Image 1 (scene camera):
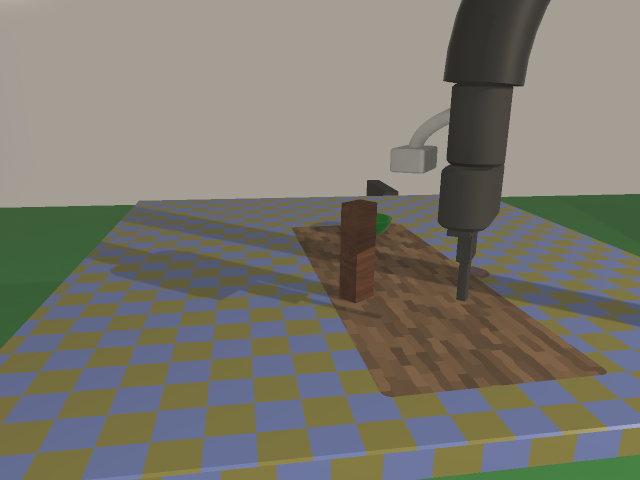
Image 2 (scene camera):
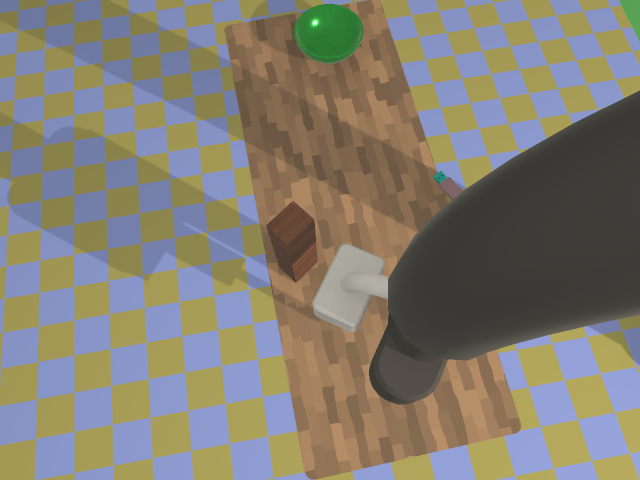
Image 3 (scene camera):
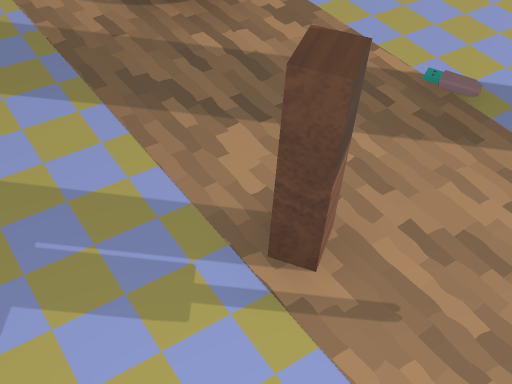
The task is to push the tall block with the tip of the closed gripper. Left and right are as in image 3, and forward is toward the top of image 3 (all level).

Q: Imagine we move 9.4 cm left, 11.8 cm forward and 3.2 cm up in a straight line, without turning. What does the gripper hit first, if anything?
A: Nothing
